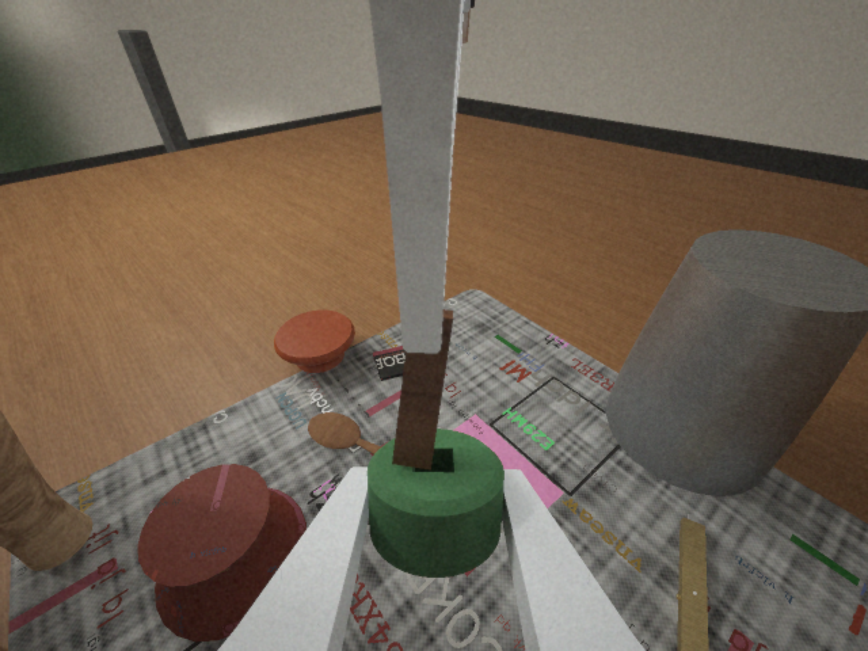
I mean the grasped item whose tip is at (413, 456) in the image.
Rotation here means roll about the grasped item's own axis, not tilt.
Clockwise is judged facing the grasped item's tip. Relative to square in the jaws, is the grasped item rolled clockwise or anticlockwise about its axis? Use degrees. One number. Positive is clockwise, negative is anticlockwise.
0
